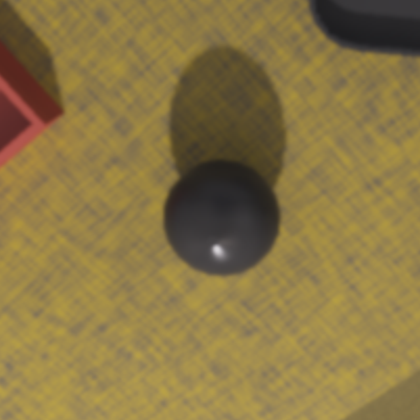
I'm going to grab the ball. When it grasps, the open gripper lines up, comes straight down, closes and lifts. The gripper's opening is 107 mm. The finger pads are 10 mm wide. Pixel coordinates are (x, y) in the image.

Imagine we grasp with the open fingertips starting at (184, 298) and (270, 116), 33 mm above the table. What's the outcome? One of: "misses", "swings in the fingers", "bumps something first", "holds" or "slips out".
holds
